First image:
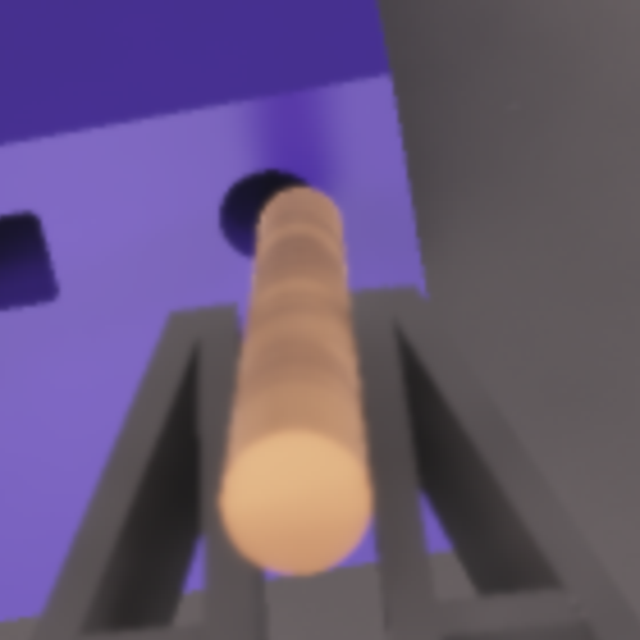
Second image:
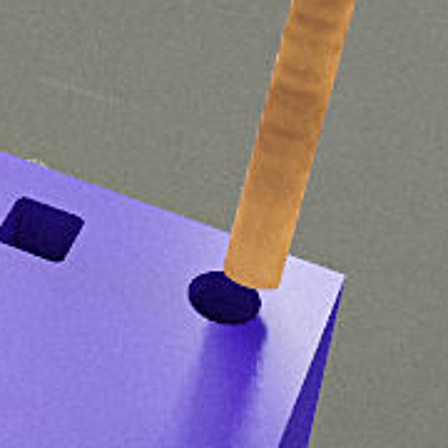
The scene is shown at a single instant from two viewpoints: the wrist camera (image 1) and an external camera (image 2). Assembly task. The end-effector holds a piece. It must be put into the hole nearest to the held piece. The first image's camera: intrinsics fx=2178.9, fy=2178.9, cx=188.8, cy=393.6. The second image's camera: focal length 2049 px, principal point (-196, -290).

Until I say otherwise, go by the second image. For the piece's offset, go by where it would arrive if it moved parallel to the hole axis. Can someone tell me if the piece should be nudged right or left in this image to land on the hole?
It should be nudged left.
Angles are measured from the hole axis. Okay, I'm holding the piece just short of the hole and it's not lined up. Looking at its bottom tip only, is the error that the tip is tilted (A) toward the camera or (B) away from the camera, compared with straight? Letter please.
A
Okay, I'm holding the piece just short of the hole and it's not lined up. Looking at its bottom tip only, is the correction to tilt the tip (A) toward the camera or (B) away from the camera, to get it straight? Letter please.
B
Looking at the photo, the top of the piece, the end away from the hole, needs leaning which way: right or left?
left
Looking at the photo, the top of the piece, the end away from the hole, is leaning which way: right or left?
right
